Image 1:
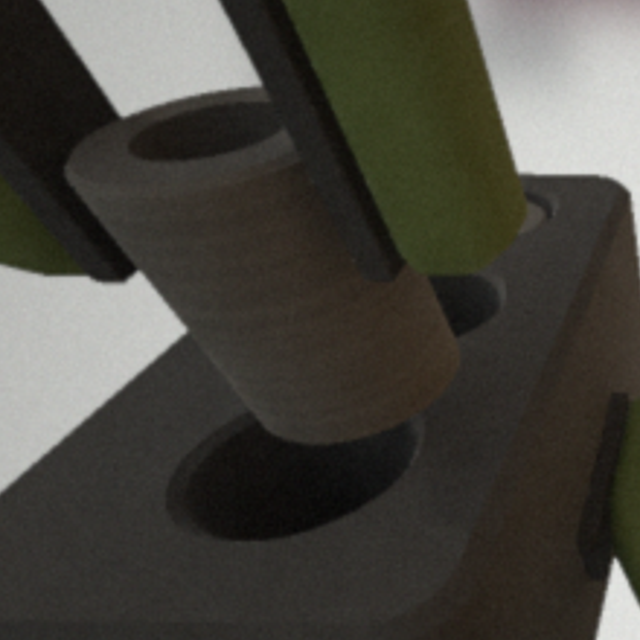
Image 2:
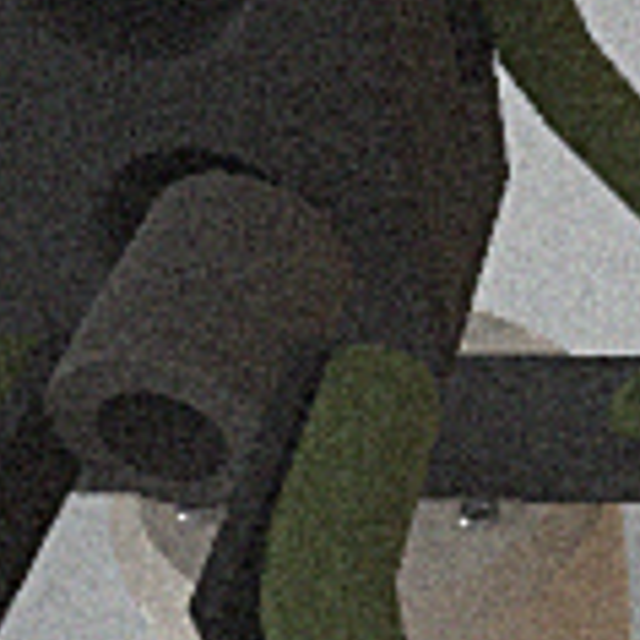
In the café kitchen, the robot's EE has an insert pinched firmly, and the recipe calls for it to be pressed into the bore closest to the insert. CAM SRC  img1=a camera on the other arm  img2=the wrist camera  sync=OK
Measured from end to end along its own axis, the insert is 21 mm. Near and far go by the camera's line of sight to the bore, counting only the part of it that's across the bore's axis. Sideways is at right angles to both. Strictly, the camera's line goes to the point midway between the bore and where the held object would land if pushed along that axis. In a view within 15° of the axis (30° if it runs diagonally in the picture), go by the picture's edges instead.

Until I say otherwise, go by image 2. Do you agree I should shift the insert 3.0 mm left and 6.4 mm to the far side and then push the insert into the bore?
Not yet. Swing the insert's tail end 5 deg to the near side, pivoting on its leading end. Then make that move, and slide it straight in.
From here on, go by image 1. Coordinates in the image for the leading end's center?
x=361, y=375
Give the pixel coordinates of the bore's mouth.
x=302, y=455
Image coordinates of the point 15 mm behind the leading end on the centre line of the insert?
x=263, y=214
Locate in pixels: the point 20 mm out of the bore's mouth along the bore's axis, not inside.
x=171, y=243
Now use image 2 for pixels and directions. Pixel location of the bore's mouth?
x=212, y=248
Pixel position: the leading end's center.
x=251, y=256
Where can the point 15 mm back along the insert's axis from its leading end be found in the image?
x=190, y=381
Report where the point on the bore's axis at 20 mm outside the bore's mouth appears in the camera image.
x=129, y=393
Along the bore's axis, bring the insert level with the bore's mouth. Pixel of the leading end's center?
x=273, y=215
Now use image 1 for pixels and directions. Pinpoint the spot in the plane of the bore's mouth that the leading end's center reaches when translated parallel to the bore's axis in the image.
x=388, y=430
